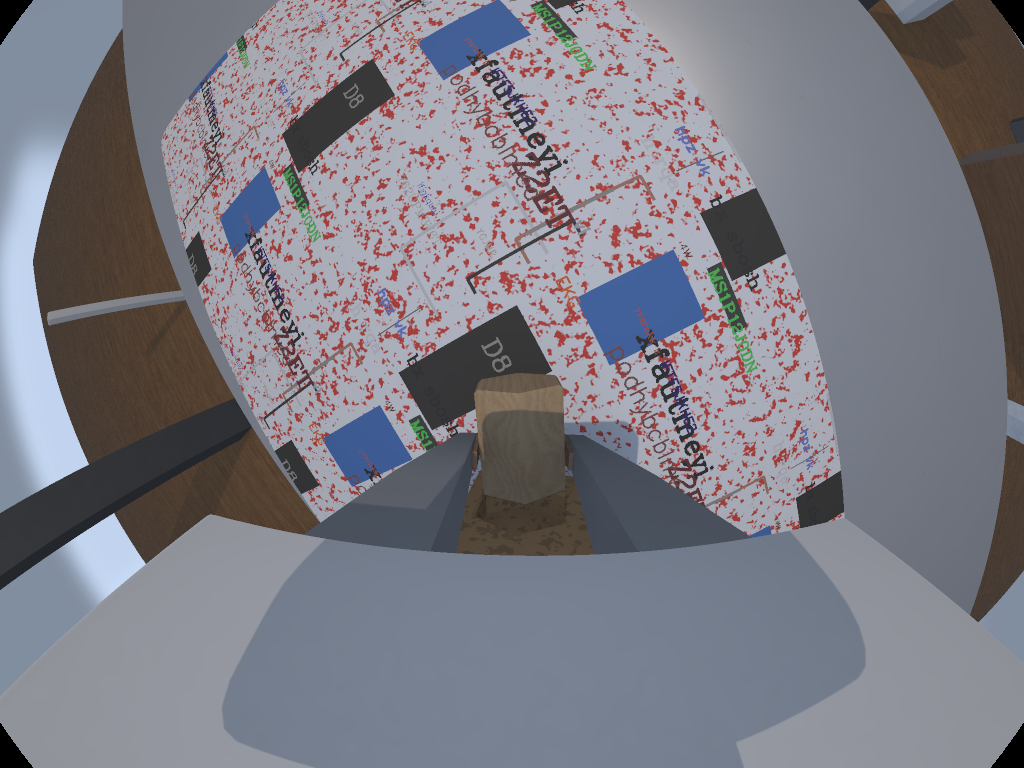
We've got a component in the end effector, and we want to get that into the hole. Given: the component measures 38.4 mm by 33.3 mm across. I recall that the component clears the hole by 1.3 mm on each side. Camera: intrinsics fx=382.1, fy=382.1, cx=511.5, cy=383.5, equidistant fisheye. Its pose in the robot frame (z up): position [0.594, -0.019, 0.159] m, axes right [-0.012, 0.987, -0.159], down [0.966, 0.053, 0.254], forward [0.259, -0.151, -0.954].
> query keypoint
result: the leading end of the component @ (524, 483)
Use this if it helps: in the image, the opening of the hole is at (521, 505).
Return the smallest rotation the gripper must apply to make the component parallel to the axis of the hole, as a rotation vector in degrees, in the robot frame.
[0, 1, -5]
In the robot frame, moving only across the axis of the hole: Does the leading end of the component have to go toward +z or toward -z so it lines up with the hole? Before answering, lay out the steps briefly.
Move to the right ≈ -0.7 mm, along [0.00, 0.99, -0.12]
Move away from the viewer ≈ -7.2 mm, along [0.00, -0.12, -0.99]
z: -0.7 × -0.12 + -7.2 × -0.99 = 7.2 mm
=> +z
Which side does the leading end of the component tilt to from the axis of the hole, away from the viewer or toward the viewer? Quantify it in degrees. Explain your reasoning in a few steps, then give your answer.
If it were straight, the component would be seen about 60° from end-on
It's seen about 62° from end-on
Its tail end leans 62 - 60 = 2° away from the viewer, so its leading end points toward the viewer
=> 2° toward
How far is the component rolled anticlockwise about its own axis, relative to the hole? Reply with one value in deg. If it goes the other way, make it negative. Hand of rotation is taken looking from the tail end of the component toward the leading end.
9
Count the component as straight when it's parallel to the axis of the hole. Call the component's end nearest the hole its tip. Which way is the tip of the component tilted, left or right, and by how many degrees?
Right, 4 degrees
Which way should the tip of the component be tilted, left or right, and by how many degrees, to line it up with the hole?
Left, 4 degrees
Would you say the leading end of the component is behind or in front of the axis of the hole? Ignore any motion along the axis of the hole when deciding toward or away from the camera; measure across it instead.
behind
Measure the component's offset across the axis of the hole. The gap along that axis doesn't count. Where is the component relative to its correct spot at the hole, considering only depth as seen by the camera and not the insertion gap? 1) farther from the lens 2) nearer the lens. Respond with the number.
1
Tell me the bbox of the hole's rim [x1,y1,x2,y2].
[476, 482, 564, 532]
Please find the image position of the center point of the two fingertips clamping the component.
(521, 441)
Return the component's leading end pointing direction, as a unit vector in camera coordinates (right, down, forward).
[0.06, 0.97, 0.23]
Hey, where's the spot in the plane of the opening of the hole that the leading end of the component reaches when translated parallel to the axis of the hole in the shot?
(523, 496)
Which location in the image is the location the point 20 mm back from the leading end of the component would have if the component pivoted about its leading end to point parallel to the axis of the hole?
(525, 441)
